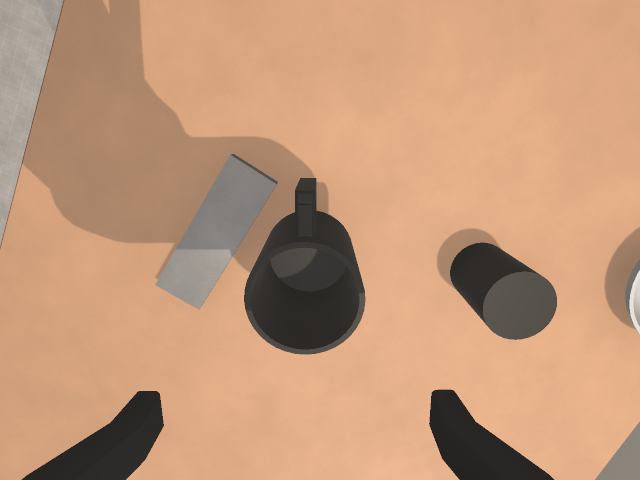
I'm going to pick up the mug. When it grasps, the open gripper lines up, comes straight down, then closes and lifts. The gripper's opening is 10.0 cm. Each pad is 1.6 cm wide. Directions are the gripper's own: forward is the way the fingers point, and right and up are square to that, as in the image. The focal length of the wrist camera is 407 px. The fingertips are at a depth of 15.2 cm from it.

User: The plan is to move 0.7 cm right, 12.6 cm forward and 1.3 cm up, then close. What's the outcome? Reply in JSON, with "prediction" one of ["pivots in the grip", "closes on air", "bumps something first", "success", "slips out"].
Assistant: {"prediction": "success"}

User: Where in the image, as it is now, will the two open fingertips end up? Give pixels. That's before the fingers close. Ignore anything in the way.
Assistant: [242, 268] and [393, 267]
